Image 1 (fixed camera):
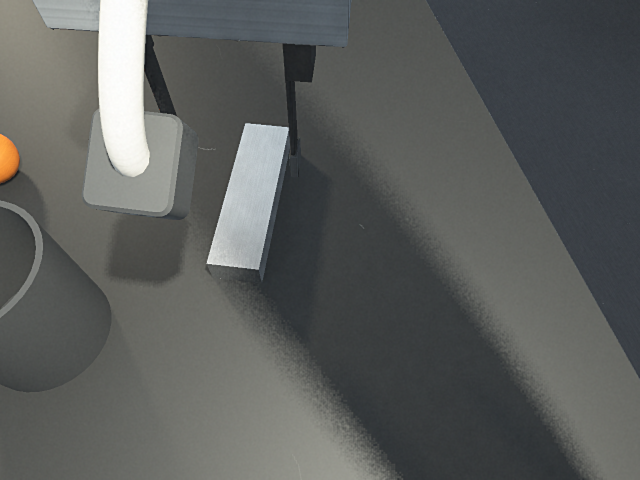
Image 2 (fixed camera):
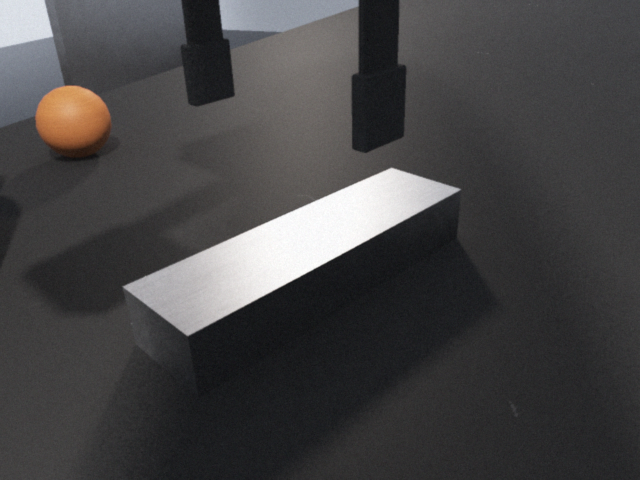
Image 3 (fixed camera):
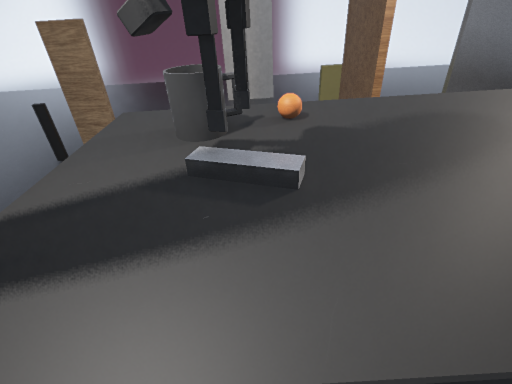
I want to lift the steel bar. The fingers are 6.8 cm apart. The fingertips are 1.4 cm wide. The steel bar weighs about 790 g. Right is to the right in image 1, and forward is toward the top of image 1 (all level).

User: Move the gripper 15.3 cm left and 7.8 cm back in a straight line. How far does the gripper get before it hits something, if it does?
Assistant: About 9.9 cm
